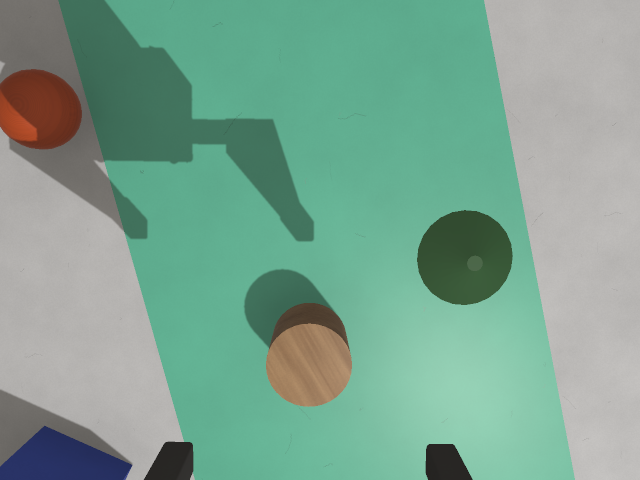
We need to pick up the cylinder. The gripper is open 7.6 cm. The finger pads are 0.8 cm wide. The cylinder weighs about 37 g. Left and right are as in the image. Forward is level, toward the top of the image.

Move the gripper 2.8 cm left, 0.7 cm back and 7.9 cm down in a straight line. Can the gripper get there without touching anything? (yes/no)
yes
